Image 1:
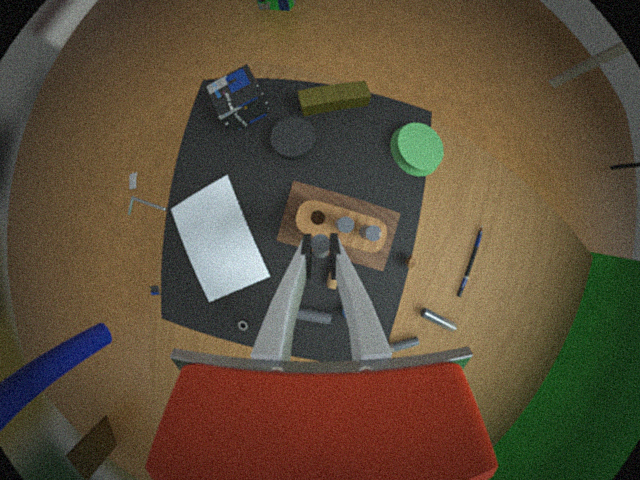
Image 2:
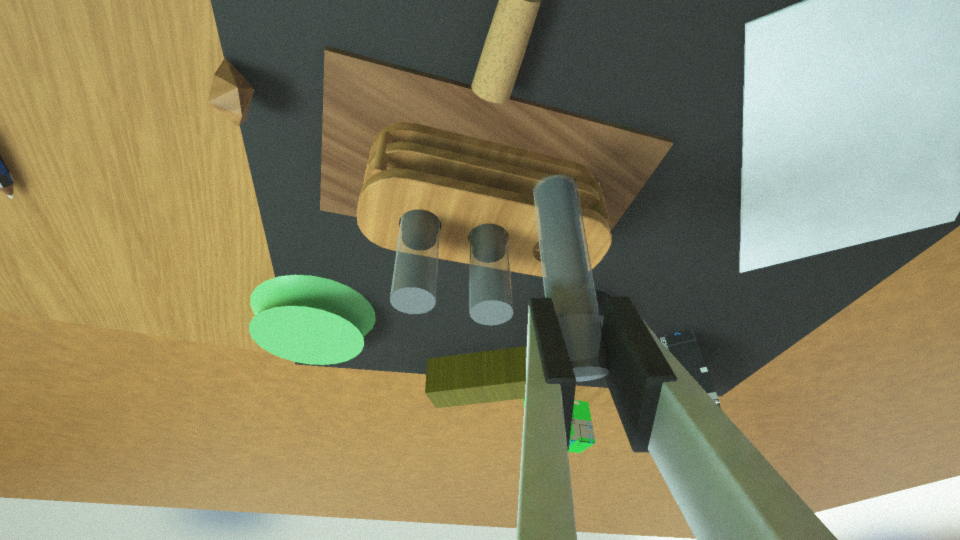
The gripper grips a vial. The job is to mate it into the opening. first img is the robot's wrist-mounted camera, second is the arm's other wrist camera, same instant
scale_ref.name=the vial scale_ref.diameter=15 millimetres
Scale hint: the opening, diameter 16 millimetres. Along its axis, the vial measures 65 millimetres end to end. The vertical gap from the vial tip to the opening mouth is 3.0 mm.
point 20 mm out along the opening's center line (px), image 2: (558, 288)
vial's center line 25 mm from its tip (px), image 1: (321, 248)
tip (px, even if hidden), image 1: (321, 251)
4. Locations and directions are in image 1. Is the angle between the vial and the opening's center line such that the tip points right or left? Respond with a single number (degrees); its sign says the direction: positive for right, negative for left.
0.8
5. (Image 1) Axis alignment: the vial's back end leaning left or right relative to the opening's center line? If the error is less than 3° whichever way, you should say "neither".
neither
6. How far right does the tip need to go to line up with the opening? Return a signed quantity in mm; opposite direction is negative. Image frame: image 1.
-4
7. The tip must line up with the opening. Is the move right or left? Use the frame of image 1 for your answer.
left
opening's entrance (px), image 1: (317, 217)
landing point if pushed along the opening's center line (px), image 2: (553, 181)
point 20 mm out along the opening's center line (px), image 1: (317, 216)
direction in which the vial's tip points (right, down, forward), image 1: [0.03, 0.08, 1.00]
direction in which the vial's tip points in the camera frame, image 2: [-0.03, -0.88, 0.48]
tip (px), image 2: (554, 187)
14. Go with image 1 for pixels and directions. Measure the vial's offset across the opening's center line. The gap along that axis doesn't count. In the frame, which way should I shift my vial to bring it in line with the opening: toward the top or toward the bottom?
top
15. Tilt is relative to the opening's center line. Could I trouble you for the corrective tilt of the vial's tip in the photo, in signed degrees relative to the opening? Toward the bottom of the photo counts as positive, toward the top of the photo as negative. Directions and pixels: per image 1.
-11.6°
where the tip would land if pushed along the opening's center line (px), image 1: (321, 250)
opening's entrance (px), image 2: (551, 250)
